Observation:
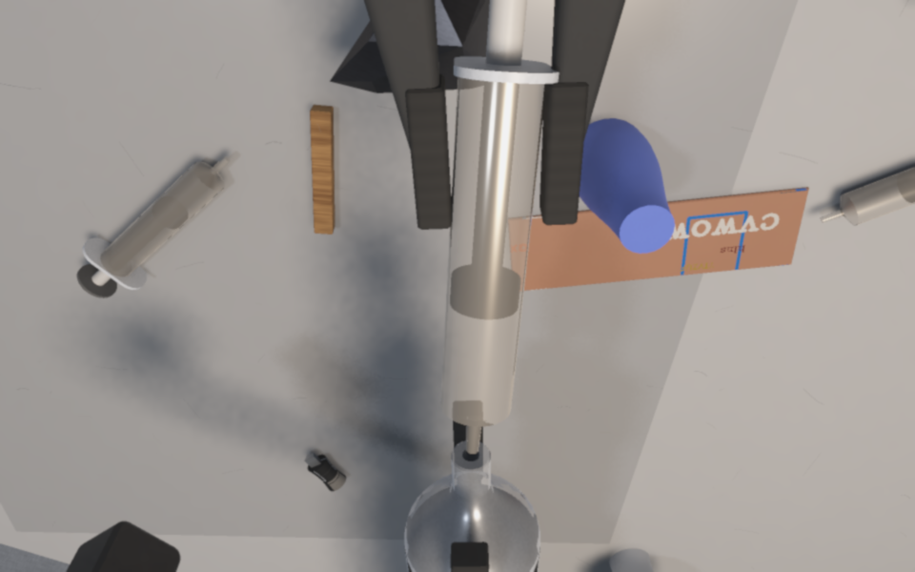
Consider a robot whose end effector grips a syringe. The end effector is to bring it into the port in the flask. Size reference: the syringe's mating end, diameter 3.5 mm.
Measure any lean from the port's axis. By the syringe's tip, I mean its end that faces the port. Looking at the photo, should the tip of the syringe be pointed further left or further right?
It should be pointed further right.
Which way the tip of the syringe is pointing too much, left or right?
It points too much to the left.
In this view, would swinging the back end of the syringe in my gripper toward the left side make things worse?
No
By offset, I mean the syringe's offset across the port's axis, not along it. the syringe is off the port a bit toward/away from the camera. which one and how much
toward, 2.6 mm
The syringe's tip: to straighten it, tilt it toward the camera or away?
Away, by 11°.
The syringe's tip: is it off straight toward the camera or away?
Toward, by 11°.
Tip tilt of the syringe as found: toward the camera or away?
As found, the tip is tilted 11° toward the camera.
